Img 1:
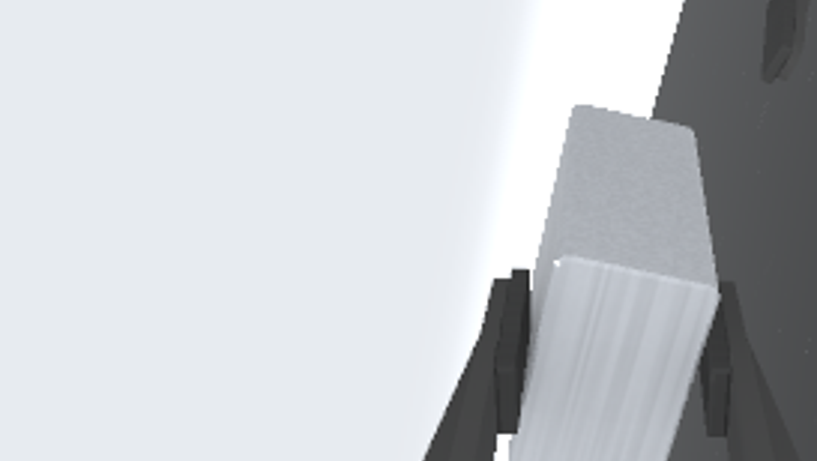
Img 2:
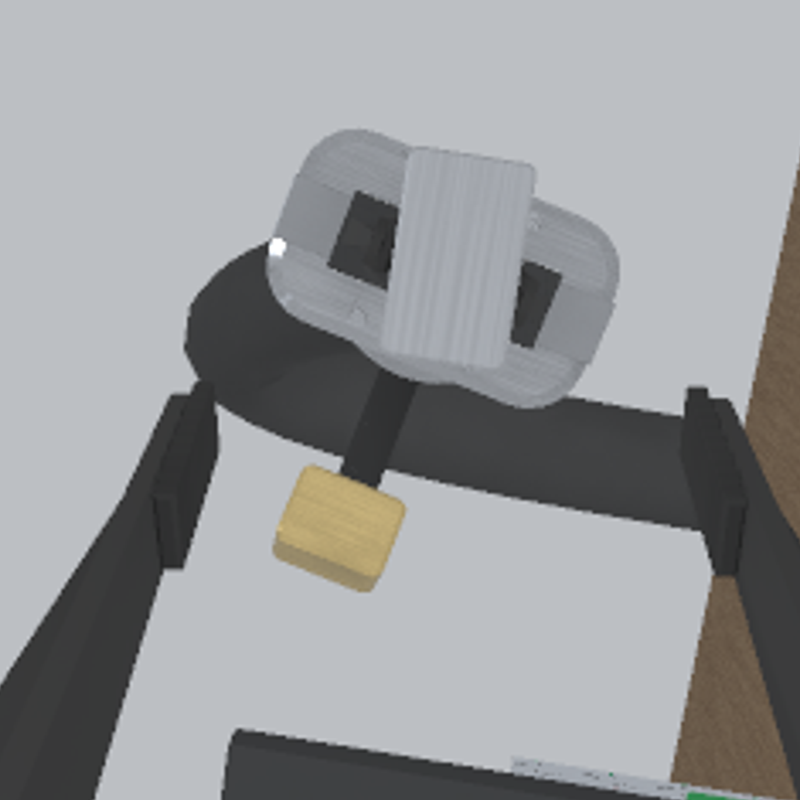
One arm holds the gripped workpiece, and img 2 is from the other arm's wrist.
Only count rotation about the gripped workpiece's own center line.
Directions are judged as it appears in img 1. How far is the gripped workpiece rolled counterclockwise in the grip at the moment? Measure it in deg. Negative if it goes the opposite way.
-13
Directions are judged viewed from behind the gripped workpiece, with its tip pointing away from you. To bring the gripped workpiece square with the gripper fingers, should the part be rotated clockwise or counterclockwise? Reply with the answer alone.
counterclockwise
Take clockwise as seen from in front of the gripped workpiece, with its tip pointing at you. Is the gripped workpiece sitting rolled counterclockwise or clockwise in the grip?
counterclockwise
